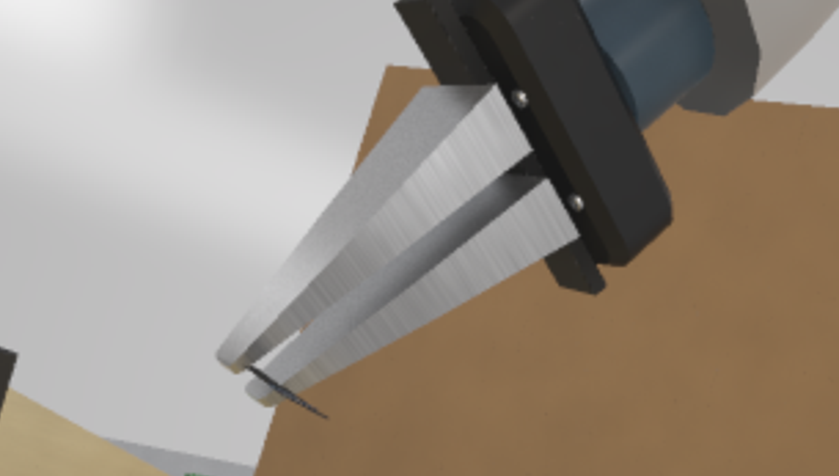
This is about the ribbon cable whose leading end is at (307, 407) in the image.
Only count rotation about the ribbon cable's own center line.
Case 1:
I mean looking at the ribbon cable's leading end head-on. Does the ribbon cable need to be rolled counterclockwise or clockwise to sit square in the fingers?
Clockwise
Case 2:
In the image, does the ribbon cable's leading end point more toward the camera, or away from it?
Toward
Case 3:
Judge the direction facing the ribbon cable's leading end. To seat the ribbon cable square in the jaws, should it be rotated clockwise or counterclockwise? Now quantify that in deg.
Clockwise, 20°
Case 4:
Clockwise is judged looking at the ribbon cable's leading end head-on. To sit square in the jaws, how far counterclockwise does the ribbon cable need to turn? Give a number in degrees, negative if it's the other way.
-20
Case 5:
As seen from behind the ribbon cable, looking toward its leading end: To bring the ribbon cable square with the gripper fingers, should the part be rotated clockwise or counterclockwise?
Counterclockwise
